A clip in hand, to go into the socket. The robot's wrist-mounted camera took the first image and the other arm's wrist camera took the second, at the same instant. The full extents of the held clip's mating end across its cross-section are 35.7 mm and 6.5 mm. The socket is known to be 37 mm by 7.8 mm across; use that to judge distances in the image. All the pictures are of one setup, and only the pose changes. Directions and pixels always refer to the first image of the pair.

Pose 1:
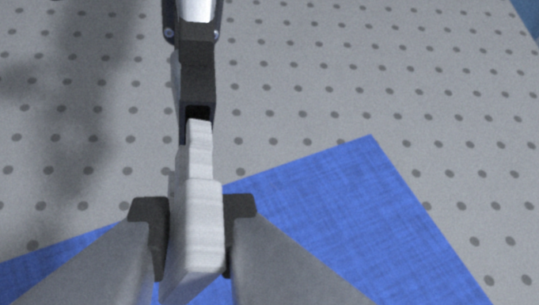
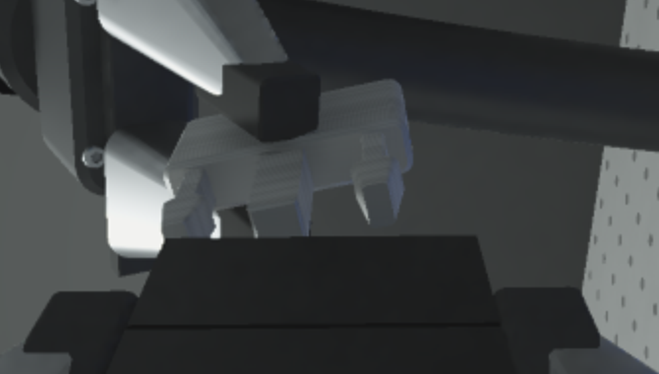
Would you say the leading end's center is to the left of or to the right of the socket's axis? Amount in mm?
Left, 2.7 mm

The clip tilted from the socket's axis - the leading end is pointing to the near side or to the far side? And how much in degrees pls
0.0 deg

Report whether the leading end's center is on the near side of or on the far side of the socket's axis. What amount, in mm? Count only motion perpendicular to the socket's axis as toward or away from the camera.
Near side, 6.4 mm

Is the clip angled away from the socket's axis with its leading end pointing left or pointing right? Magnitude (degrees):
0.0 deg

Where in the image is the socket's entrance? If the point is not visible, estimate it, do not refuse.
(195,141)

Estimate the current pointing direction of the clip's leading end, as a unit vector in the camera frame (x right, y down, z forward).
[-0.04, -0.87, 0.49]

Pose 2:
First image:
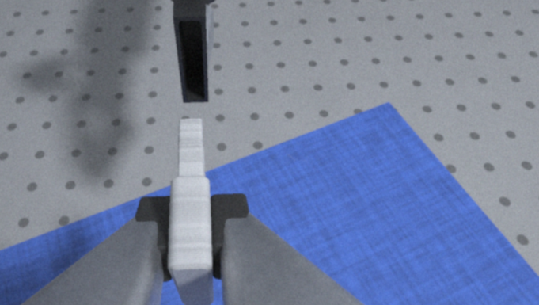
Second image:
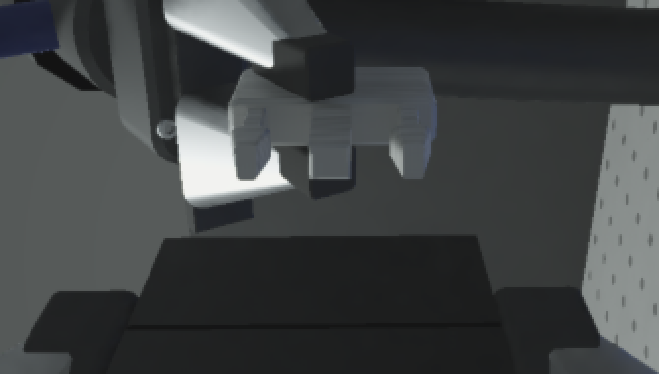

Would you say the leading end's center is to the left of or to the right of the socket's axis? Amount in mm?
0.0 mm

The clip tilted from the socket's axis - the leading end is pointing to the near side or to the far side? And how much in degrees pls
0.0 deg

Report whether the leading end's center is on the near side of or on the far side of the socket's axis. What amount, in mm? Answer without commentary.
0.0 mm

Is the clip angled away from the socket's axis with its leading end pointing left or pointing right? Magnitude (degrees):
0.0 deg

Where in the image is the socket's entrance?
(193,65)

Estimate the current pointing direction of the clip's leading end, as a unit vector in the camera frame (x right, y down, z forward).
[-0.04, -0.86, 0.51]
